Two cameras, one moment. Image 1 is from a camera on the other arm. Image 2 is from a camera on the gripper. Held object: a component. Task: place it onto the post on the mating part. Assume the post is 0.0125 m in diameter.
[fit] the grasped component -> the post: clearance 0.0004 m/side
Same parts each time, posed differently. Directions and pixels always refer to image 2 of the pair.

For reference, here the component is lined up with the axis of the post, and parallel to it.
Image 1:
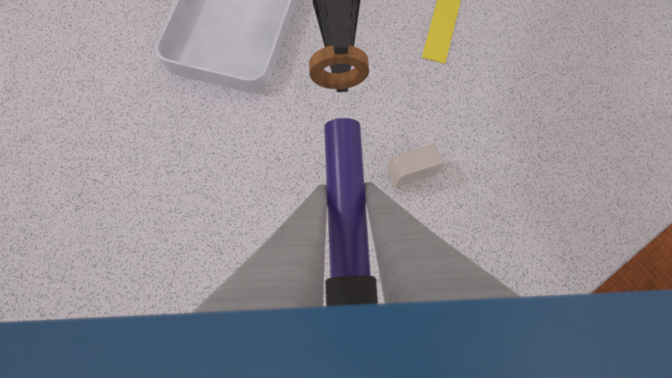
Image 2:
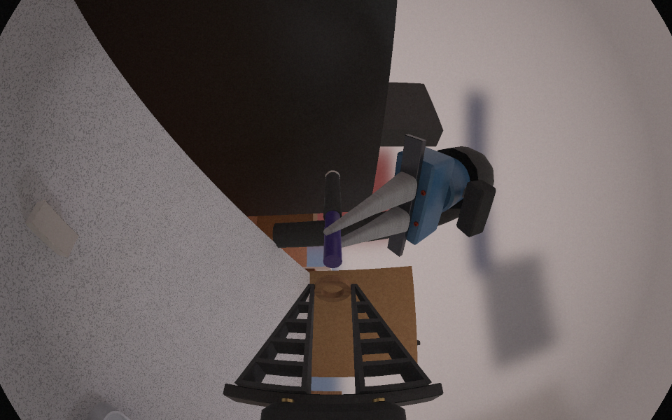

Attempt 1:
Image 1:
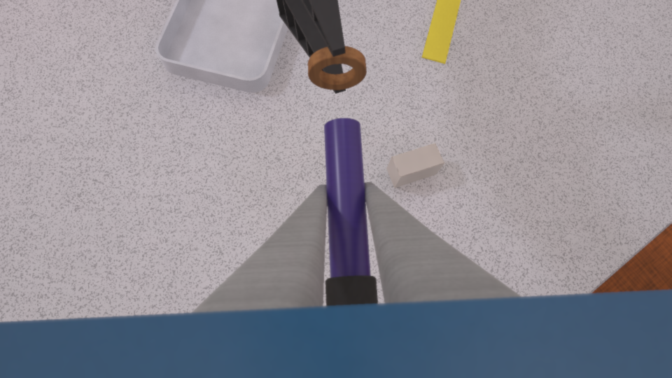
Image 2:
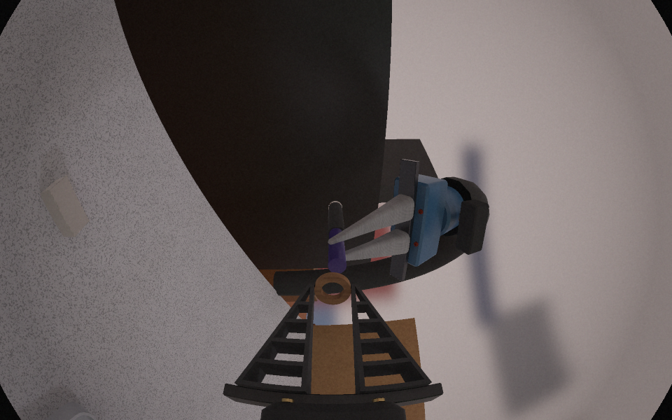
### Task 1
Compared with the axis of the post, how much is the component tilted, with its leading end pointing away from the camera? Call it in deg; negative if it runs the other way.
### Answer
0
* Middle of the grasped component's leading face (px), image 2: (332, 286)
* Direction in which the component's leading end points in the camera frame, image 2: [0.01, -0.33, 0.95]

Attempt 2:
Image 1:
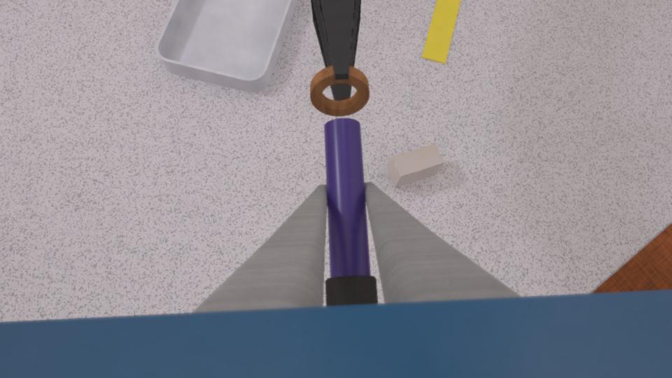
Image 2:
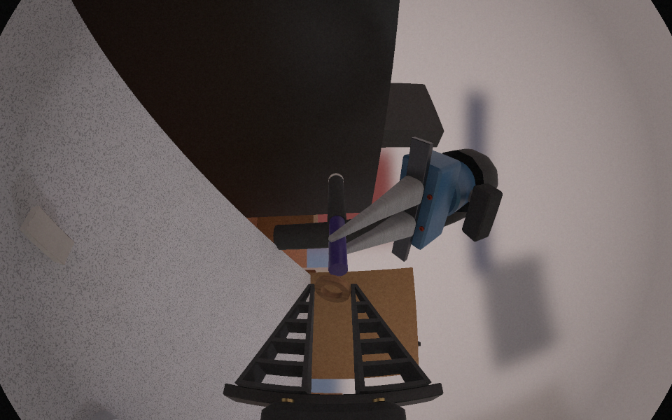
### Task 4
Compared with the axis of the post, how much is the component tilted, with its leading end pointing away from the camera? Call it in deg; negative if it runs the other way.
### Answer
0
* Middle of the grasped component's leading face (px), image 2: (333, 286)
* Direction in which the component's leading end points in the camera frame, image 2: [0.25, -0.54, 0.80]

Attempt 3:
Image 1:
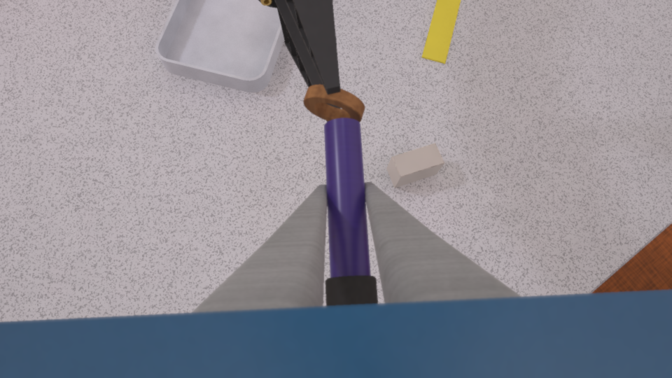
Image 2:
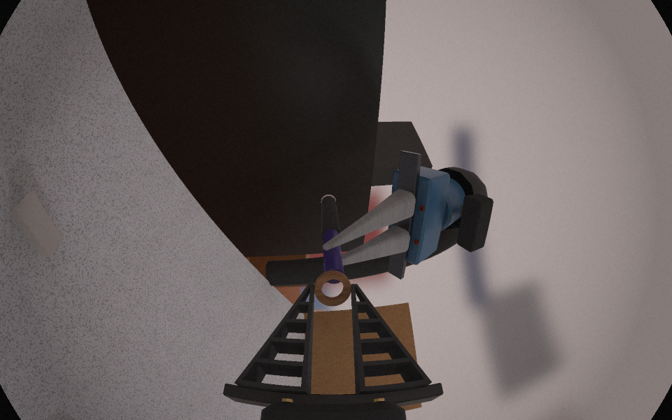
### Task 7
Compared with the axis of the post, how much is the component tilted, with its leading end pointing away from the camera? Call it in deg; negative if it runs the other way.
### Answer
+20
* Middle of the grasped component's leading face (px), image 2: (332, 287)
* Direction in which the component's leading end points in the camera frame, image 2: [-0.13, -0.05, 0.99]
